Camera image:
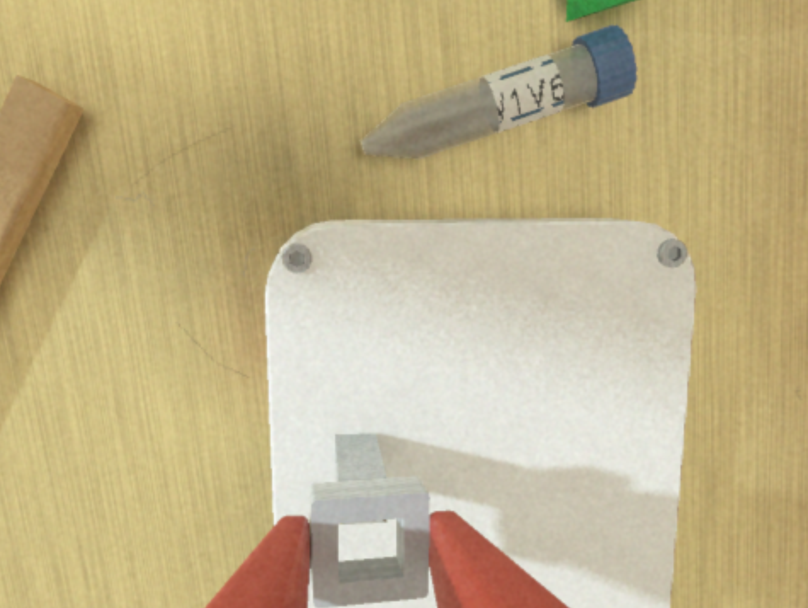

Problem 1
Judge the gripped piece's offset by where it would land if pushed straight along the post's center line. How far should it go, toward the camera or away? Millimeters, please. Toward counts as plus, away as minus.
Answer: +2.9 mm

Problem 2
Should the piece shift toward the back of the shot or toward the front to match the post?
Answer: Toward the front

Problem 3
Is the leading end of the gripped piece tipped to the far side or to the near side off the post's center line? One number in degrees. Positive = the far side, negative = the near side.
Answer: -2

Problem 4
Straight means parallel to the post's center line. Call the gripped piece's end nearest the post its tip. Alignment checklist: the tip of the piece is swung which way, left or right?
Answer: left
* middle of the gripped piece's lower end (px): [365, 530]
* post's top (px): [363, 503]
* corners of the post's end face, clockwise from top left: [343, 486], [382, 484], [382, 520], [344, 522]
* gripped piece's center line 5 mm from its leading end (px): [370, 547]
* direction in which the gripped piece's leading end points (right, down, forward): [-0.17, -0.24, 0.96]
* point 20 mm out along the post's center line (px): [373, 572]
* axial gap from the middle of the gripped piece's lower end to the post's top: 2.8 mm
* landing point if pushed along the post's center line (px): [364, 521]
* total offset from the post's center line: 2.9 mm
